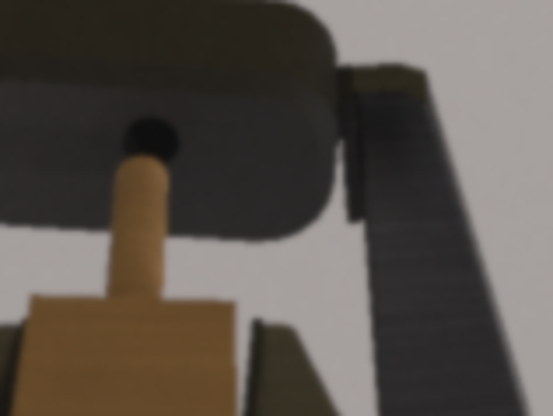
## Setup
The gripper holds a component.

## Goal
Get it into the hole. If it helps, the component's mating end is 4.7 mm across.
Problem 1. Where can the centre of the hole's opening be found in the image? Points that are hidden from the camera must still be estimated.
x=150, y=142

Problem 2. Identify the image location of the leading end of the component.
x=141, y=179

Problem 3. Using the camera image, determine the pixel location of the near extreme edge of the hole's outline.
x=155, y=117

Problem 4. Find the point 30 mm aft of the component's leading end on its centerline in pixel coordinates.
x=128, y=384

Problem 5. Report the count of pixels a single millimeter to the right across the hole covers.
11.0

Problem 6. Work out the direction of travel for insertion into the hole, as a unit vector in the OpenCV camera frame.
[-0.02, -0.35, 0.94]

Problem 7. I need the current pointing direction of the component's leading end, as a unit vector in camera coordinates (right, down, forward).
[-0.08, -0.35, 0.93]

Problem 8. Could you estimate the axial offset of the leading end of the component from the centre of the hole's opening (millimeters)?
3.7 mm

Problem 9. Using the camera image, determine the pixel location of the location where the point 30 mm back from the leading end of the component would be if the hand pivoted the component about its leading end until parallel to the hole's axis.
x=104, y=385

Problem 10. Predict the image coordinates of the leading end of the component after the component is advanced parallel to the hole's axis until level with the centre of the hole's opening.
x=145, y=158

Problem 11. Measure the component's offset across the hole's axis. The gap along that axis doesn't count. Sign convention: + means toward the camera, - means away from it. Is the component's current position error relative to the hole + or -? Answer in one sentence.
The error is -.

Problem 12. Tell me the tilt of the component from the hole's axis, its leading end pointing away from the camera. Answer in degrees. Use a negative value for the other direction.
1

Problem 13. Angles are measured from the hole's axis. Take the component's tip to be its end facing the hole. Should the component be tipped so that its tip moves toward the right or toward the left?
Its tip should move toward the right.

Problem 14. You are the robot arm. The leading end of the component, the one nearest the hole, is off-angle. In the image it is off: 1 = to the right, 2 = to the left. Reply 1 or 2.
2

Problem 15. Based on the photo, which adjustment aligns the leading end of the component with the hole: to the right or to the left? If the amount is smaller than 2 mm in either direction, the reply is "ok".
ok
